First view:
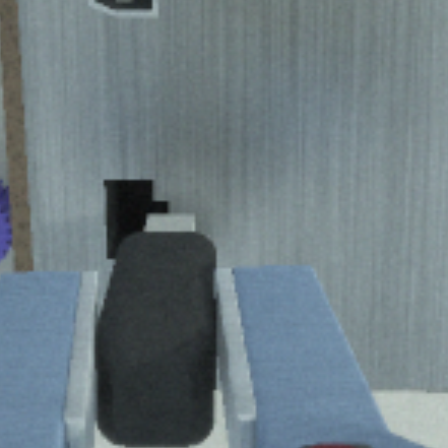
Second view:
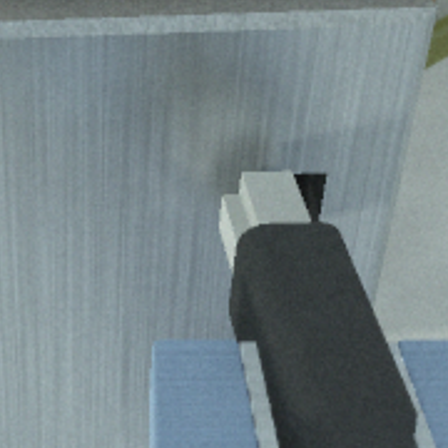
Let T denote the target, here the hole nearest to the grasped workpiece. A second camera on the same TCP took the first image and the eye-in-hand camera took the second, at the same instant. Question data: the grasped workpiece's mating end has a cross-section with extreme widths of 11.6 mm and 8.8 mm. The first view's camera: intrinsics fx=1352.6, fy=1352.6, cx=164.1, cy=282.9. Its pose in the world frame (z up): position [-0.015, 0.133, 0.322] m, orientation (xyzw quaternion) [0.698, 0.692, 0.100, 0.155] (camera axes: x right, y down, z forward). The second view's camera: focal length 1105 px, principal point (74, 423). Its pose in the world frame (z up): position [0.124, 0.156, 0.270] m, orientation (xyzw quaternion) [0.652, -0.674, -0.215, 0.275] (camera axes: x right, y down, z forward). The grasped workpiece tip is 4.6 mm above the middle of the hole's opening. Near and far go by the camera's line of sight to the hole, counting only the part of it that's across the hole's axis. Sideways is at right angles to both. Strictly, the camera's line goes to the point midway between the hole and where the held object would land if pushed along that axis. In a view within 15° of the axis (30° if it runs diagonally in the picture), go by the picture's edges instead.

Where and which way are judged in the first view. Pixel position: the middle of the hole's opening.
(130, 219)
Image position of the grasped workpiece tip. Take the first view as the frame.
(172, 253)
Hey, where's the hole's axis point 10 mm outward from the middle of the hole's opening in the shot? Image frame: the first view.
(122, 242)
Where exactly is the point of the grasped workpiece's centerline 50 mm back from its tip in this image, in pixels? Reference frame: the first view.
(153, 391)
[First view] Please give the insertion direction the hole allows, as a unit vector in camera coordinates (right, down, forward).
[0.08, -0.36, 0.93]
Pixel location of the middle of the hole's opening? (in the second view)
(295, 212)
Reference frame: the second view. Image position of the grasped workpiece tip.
(260, 208)
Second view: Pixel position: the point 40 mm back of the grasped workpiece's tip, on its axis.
(328, 407)
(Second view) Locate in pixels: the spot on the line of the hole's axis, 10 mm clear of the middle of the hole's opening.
(314, 250)
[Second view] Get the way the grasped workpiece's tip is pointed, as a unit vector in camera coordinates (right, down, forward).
[-0.06, -0.68, 0.73]
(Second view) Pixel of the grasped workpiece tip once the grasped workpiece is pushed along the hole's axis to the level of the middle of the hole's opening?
(253, 192)
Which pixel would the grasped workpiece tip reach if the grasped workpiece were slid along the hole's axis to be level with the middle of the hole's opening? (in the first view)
(174, 242)
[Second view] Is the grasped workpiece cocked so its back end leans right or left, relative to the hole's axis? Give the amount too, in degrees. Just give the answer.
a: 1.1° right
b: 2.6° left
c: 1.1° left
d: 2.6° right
b
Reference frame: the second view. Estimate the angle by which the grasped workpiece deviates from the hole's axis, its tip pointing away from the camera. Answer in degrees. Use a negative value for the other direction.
-1.2
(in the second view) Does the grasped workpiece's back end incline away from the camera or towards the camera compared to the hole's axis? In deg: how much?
away, 1.2°
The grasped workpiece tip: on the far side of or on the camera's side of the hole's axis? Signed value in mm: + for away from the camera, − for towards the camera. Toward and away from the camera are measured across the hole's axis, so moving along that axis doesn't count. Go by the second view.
-6.1
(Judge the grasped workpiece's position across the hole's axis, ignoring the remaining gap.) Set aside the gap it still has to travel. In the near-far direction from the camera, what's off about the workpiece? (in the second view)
It's too near the camera.
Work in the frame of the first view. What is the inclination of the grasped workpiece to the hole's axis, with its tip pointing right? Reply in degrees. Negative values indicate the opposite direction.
-1.1
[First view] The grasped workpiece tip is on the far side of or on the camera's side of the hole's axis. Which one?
far side
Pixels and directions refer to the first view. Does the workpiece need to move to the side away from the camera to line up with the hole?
No
